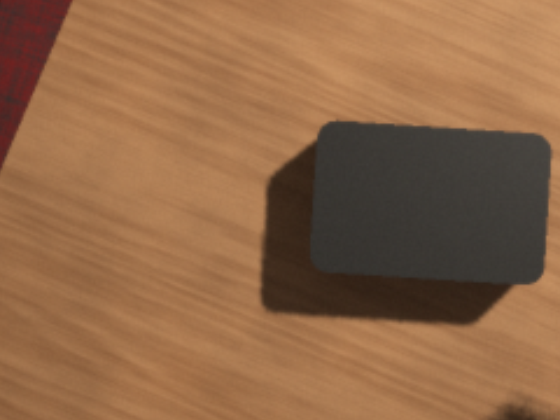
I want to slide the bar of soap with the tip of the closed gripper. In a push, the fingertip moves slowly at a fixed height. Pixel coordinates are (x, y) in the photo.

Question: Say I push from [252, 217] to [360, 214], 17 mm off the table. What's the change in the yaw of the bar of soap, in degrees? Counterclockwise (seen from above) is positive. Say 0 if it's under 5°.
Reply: 0
